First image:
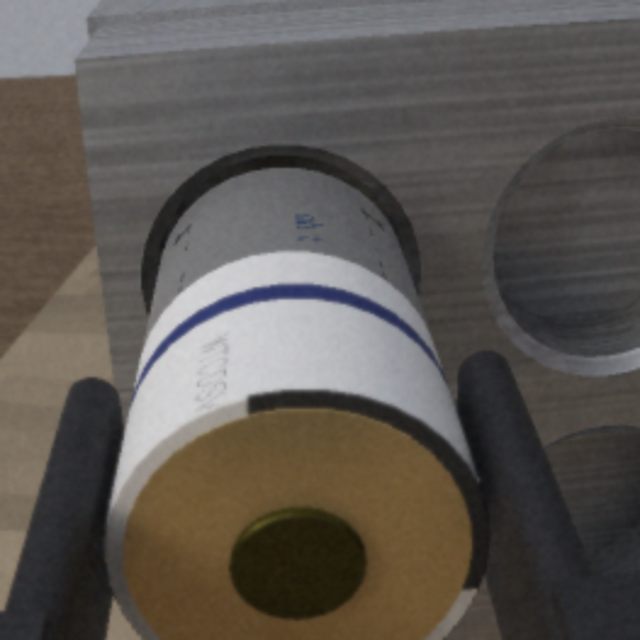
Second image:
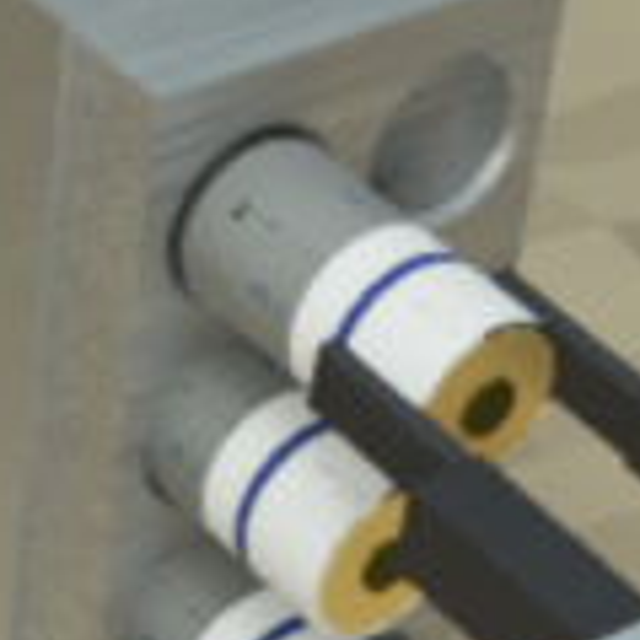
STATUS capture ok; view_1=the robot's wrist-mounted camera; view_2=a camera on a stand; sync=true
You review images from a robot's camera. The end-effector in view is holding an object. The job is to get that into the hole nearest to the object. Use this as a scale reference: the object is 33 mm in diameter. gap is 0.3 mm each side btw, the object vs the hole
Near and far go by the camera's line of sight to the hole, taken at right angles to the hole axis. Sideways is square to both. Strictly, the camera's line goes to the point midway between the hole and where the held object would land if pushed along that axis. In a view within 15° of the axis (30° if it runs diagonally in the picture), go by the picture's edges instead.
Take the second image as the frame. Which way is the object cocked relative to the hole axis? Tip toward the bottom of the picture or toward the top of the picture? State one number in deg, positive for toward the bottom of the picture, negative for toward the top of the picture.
0
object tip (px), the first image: (282, 285)
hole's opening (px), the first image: (281, 280)
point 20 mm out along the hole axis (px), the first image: (285, 344)
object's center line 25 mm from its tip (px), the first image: (287, 370)
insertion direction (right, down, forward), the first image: [0.09, -0.27, 0.96]
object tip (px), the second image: (255, 219)
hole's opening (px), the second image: (250, 214)
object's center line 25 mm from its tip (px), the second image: (345, 292)
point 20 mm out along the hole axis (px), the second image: (322, 272)
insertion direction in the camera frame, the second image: [-0.57, -0.47, 0.68]
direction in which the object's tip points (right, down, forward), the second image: [-0.57, -0.47, 0.68]
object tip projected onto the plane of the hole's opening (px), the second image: (250, 215)
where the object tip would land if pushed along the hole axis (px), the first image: (282, 282)
